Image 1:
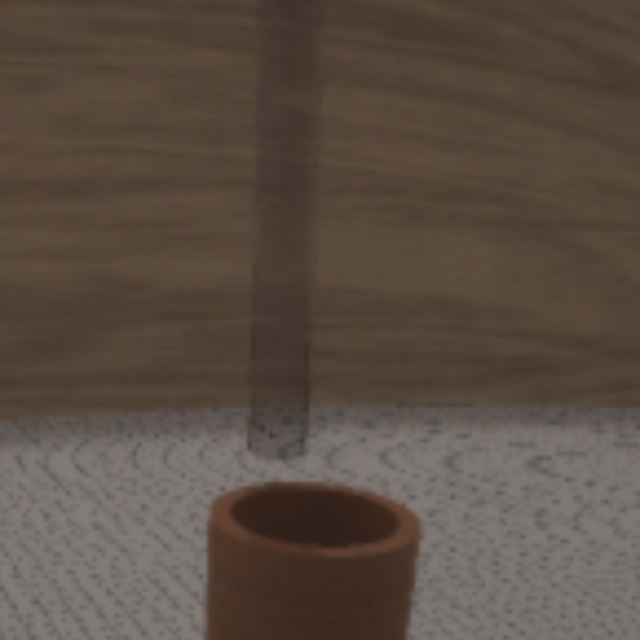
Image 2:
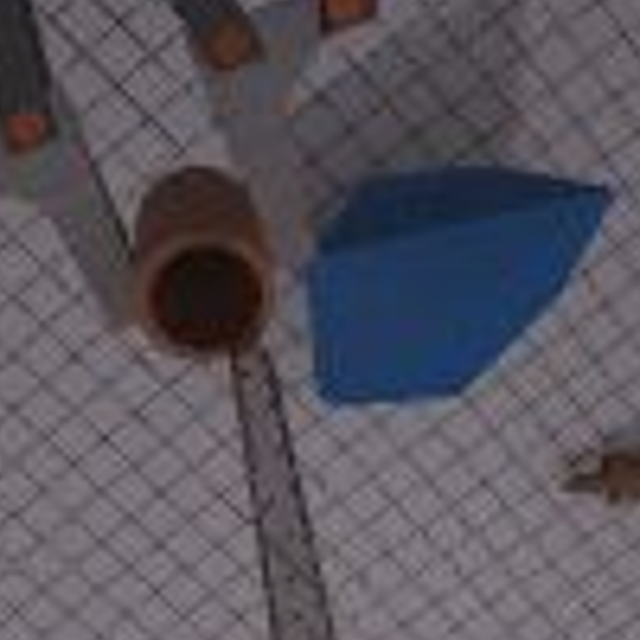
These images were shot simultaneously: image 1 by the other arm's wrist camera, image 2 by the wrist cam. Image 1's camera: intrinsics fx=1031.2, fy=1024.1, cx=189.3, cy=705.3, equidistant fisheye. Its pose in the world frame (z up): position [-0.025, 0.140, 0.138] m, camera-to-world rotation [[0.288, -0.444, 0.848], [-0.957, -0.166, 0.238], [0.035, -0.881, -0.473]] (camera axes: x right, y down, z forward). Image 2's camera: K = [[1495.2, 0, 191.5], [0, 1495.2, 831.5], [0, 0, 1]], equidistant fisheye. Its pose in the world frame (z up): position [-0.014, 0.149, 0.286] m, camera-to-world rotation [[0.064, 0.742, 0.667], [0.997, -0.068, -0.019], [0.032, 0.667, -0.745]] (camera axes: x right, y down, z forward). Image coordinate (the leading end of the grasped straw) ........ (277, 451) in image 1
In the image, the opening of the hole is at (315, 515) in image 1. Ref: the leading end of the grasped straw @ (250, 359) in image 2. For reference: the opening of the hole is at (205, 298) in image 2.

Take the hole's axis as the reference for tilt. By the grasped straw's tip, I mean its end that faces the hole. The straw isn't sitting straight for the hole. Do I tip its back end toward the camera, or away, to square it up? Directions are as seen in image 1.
Away

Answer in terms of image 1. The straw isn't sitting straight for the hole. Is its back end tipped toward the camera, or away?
Toward

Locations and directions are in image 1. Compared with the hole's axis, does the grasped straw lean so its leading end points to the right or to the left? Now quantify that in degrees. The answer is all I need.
right, 1°

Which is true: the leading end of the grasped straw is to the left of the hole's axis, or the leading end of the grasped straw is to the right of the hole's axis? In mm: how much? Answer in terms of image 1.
left, 3.6 mm

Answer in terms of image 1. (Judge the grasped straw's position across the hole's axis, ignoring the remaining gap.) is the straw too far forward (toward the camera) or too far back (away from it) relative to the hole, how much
too far back, 8.2 mm

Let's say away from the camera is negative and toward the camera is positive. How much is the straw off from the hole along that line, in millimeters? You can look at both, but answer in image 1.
-8.2 mm
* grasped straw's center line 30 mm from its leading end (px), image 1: (289, 107)
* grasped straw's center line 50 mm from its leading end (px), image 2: (283, 532)
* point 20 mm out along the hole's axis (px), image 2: (211, 355)
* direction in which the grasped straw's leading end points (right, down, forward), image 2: [-0.03, -0.60, 0.80]
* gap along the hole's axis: 2.8 mm
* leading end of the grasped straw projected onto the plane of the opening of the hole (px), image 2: (248, 351)
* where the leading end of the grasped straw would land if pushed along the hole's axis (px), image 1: (275, 481)

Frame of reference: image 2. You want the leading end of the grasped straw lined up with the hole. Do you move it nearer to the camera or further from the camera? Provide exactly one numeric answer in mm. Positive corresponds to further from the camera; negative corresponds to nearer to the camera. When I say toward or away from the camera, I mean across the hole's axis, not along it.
-7.8
